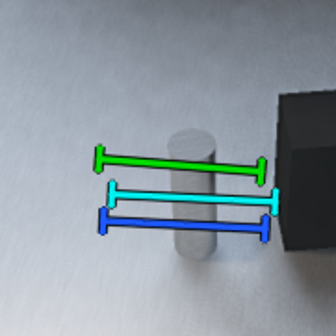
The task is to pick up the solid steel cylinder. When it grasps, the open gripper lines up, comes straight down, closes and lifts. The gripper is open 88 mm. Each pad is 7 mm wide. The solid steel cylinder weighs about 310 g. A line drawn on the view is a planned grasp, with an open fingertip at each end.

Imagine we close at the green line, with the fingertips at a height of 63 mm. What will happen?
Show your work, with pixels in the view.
Open fingertips: [99, 159] and [261, 171]
Way in: clear.
The fingers overlap it by 15 mm from their tips.
Width at the pads: 26 mm
Once gripped, the pads press on it head-on.
Weight: about 310 g
Center of mass: [193, 196], 1 mm horizontally from the middle of where it's gripped
The pads can hold that.
Answer: It's held firmly, and lifts cleanly.
